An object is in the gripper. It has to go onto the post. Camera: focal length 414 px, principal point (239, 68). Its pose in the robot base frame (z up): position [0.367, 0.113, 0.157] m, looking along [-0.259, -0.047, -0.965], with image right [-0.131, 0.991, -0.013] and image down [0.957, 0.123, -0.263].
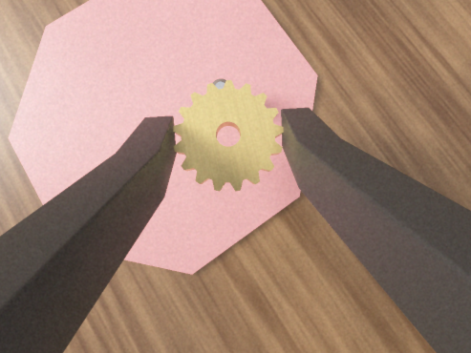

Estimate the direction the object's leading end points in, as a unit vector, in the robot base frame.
[0.01, -0.03, -1.00]
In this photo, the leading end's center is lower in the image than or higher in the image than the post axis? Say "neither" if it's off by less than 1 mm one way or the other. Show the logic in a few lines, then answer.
Leading end at (228, 137), post at (220, 87)
Gap along the axis ≈ 14.6 mm
Pushed straight on, it lands at (230, 141)
Its miss has a component of 54.8 px down in the image
Scale that way ≈ 2.84 px/mm
Offset = 54.8 / 2.84 = 19.3 mm
Answer: lower
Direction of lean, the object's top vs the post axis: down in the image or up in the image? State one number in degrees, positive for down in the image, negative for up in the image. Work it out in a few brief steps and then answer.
Leading end at (228, 137)
10 mm back along its center line: (228, 133)
If it were straight, that would be at (227, 133)
The difference has a component of 0.3 px up in the image
At about 3.52 px/mm, that's 0.3 / 3.52 = 0.1 mm
Its top leans asin(0.1 / 10) = 1° that way, so its leading end points down in the image
Answer: -1
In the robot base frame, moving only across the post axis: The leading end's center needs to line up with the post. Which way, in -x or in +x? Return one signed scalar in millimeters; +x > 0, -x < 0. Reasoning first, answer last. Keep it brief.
Move right ≈ -3.6 mm, along [-0.13, 0.99, 0.00]
Move down in the image ≈ -19.3 mm, along [0.99, 0.13, 0.00]
x: -3.6 × -0.13 + -19.3 × 0.99 = -18.6 mm
Answer: -18.6
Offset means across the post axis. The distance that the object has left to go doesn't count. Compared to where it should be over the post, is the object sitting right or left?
right
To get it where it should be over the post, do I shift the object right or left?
left
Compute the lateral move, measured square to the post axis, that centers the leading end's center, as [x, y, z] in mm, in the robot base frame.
[-18.6, -6.1, 0.0]
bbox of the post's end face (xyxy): [214, 81, 225, 92]
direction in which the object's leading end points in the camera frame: [-0.02, 0.27, 0.96]
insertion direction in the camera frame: [0.01, 0.26, 0.96]
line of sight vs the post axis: 13 deg
